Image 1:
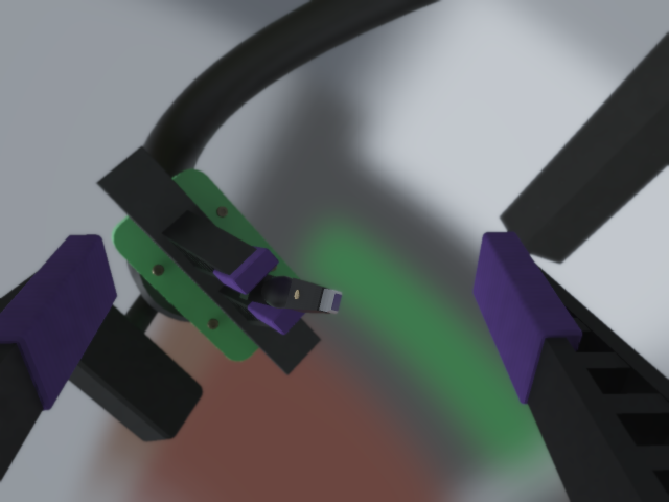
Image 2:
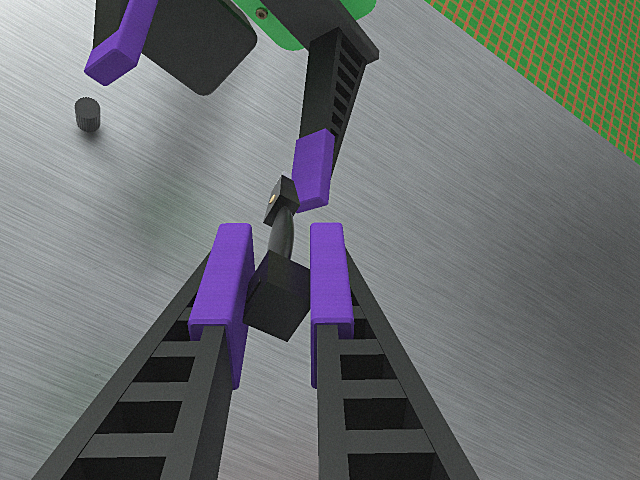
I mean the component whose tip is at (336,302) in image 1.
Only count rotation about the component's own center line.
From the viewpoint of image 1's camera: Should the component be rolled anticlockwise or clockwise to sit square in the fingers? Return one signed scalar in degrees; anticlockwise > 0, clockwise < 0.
-31
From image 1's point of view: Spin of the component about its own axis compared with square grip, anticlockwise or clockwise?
anticlockwise
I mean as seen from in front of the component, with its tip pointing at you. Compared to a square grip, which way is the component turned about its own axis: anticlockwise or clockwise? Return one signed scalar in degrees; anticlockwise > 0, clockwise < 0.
+31
